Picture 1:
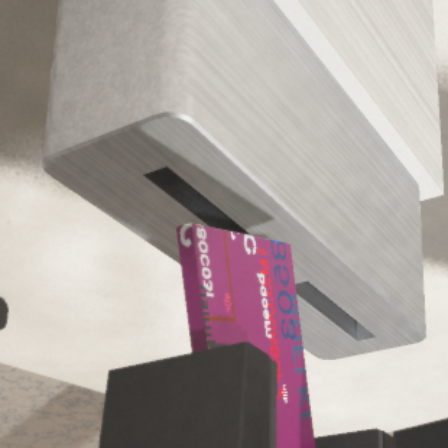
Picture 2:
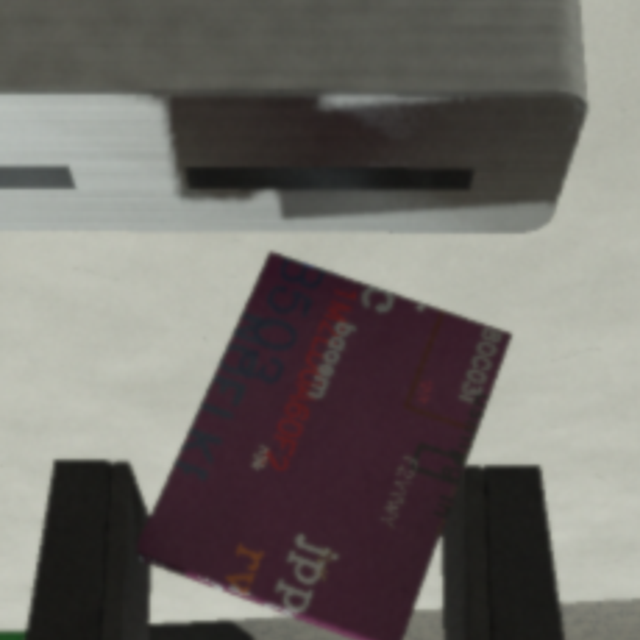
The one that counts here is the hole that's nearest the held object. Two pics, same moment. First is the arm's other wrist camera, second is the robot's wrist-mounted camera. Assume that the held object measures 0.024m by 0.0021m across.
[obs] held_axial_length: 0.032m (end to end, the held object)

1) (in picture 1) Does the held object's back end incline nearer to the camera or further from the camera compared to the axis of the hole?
further
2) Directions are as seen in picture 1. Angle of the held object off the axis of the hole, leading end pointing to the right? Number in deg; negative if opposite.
-9
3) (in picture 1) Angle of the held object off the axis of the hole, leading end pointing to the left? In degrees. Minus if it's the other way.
9
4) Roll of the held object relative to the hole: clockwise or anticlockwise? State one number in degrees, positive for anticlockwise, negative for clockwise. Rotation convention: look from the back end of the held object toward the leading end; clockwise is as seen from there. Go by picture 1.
-1
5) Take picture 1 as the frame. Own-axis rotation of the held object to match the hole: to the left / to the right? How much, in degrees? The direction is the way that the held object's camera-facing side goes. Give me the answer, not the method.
left, 1 degree
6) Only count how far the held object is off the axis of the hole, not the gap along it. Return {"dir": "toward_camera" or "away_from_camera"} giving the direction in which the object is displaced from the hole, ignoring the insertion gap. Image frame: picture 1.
{"dir": "toward_camera"}
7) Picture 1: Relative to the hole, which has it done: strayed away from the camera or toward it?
toward
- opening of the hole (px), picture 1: (213, 217)
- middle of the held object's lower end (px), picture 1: (238, 235)
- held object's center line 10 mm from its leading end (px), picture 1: (248, 316)
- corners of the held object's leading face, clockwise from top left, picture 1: (175, 226), (191, 222), (290, 242), (276, 245)
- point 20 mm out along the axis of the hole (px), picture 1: (208, 355)
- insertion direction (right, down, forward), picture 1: [0.00, -0.95, 0.32]
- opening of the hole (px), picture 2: (329, 178)
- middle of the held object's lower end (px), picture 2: (389, 296)
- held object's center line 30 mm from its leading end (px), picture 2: (273, 583)
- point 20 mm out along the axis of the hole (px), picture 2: (328, 384)
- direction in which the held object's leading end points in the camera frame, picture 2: [0.35, -0.87, 0.35]
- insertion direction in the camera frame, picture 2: [0.00, -0.95, 0.32]
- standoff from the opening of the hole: 8 mm
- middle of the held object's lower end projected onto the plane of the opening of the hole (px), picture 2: (388, 224)
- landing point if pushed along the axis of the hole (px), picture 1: (239, 181)
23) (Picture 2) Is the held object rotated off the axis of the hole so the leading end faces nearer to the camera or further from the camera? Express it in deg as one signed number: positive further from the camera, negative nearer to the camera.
4
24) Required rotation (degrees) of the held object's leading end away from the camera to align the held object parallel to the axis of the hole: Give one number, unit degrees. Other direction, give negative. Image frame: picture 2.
-4
